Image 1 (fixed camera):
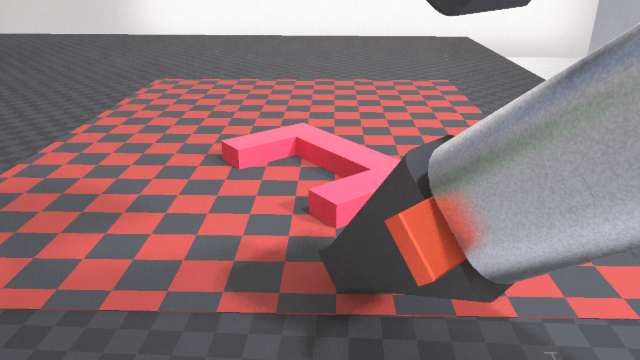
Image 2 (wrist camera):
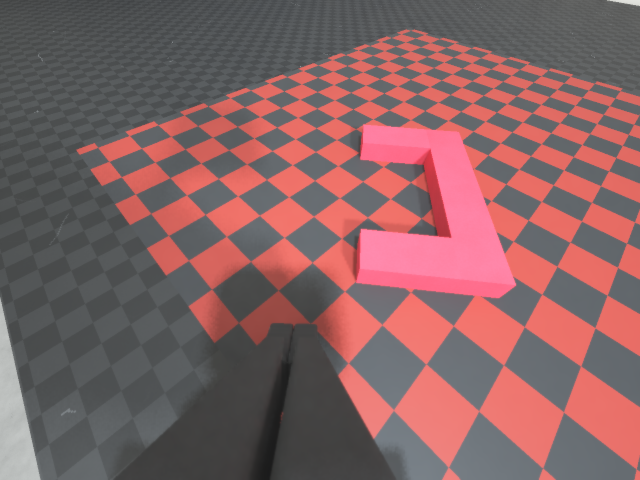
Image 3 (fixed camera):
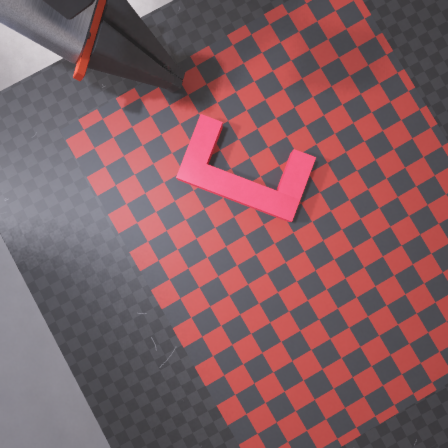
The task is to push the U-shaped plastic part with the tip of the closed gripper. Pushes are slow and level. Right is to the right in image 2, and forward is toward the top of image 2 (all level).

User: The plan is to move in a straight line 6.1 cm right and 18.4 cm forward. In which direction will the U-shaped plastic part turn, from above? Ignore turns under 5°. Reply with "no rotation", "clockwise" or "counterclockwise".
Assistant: clockwise

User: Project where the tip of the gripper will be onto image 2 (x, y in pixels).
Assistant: [380, 114]

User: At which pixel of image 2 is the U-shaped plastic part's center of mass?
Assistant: [430, 194]

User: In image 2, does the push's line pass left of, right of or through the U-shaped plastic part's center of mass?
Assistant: Left of it

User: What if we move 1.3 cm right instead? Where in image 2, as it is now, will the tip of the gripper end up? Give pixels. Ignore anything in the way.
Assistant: [325, 344]

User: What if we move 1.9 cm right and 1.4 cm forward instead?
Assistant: [340, 311]

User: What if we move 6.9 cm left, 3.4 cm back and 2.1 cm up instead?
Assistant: [15, 459]

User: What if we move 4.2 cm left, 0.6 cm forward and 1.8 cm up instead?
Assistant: [174, 313]
